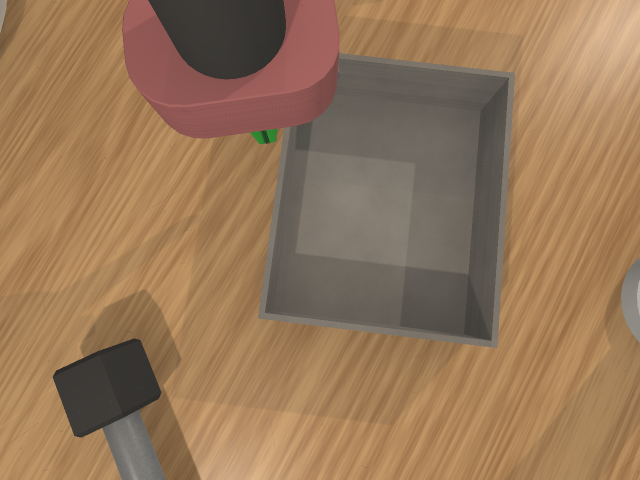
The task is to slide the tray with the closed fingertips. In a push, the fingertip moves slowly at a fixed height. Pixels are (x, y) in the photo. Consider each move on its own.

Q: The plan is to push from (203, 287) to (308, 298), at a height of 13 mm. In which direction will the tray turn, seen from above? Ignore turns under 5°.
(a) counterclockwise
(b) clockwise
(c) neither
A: a

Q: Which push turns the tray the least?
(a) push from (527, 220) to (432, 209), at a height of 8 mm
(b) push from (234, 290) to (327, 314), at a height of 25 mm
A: (a)

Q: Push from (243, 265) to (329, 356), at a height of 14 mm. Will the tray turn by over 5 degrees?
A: Yes.

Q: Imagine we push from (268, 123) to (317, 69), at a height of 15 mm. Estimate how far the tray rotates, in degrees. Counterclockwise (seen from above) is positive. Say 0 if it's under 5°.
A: -11

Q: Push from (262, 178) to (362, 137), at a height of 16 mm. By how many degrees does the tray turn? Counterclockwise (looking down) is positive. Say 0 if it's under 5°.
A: -28

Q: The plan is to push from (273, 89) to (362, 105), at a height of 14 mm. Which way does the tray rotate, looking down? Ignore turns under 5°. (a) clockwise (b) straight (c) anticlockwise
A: a

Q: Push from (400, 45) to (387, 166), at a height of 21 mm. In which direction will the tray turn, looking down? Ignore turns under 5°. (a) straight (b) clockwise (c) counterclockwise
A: a

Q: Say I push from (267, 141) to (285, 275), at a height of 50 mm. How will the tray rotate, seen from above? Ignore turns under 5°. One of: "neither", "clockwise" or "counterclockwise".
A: counterclockwise

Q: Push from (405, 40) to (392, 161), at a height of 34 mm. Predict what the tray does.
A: It slides along with almost no turn.

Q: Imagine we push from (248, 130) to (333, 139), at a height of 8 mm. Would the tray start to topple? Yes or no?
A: No
